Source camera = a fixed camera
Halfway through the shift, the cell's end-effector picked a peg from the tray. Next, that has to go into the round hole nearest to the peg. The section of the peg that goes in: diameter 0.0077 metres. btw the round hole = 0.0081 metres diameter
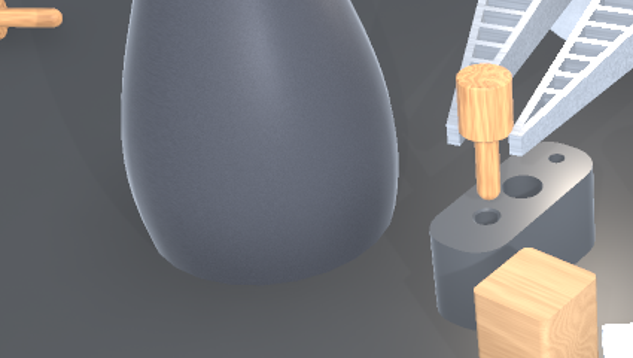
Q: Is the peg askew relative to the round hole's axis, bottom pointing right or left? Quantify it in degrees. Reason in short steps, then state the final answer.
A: Bottom at (489, 198)
30 mm back along its center line: (485, 115)
If it were straight, that would be at (483, 118)
The difference has a component of 2.4 px right
At about 3.21 px/mm, that's 2.4 / 3.21 = 0.7 mm
Its back end leans asin(0.7 / 30) = 1° that way, so its bottom points left
So: left, 1°

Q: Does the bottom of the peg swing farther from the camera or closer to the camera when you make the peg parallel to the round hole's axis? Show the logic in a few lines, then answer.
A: If it were straight, the peg would be seen about 56° from end-on
It's seen about 59° from end-on
Its back end leans 59 - 56 = 3° farther from the camera, so its bottom points closer to the camera
So: farther

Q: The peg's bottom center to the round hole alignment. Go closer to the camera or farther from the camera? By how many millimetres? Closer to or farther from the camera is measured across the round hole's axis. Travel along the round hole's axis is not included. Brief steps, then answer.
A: Bottom at (489, 198), round hole at (486, 216)
Gap along the axis ≈ 6.5 mm
Pushed straight in, it lands at (490, 215)
Its miss has a component of 1.1 px farther from the camera
Scale that way ≈ 1.77 px/mm
Offset = 1.1 / 1.77 = 0.6 mm
So: closer, 0.6 mm
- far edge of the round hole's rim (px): (486, 209)
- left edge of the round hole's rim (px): (474, 217)
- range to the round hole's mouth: 60.1 cm
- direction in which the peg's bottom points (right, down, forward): [-0.01, 0.80, 0.59]
